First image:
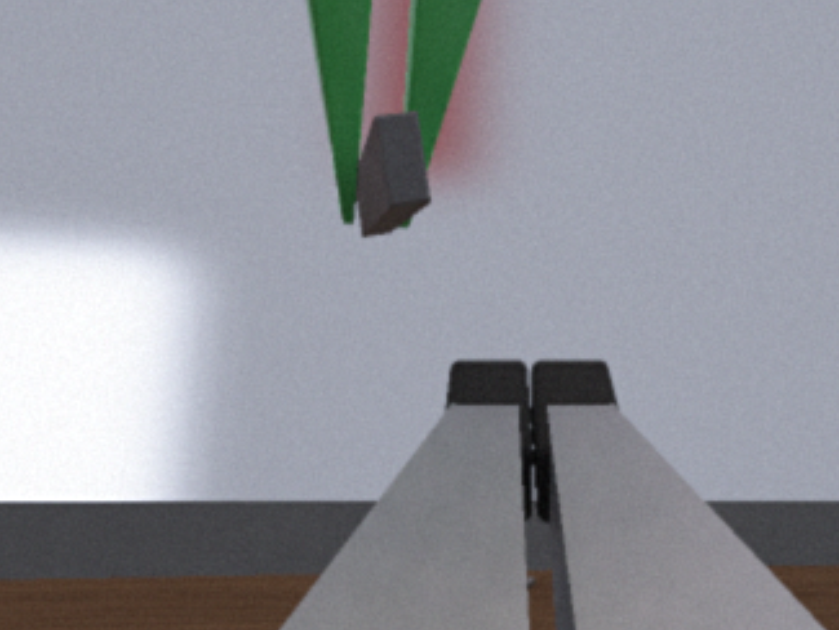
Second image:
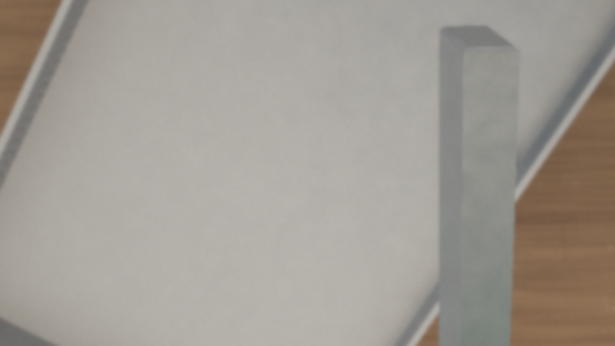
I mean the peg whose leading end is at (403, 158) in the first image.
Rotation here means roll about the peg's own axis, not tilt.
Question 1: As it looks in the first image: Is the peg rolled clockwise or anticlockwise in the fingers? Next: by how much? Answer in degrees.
Anticlockwise, 13°

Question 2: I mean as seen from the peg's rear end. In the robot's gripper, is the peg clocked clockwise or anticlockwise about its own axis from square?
Clockwise
